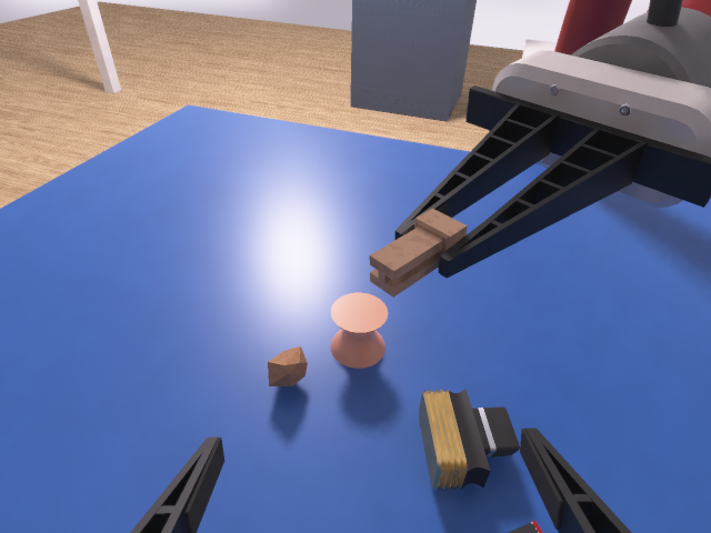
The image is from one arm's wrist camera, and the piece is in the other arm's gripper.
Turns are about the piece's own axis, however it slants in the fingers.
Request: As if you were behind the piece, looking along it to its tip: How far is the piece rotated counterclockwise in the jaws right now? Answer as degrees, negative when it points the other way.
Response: -2
